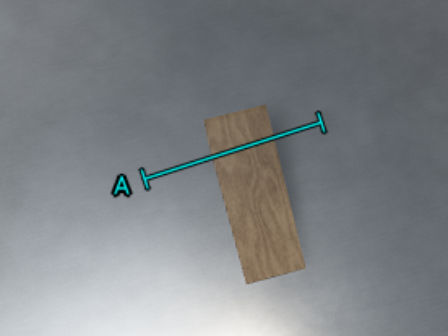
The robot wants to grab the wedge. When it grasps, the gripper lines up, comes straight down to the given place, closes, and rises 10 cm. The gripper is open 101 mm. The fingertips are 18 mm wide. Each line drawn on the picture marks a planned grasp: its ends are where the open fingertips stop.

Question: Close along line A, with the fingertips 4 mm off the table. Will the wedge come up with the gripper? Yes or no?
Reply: Yes
